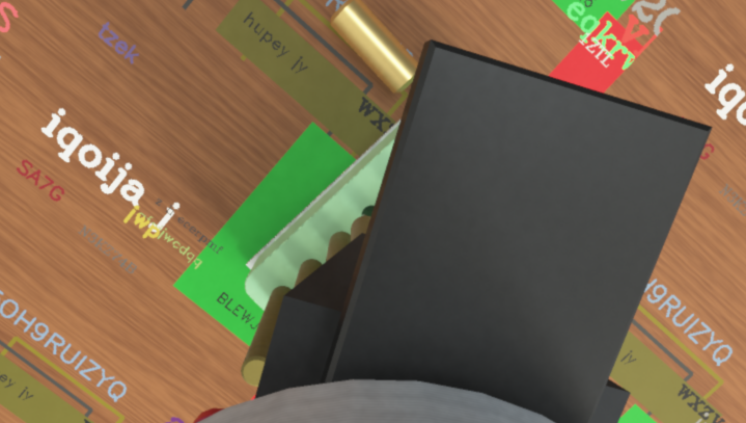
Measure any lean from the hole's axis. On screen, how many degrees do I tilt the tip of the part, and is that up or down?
2°, up
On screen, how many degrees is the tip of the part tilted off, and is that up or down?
2°, down
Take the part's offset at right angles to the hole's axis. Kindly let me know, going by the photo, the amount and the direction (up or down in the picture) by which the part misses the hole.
Up, 1.0 mm
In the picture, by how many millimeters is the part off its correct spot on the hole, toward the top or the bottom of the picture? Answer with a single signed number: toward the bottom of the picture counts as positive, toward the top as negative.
-1.0 mm
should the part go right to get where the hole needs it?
yes
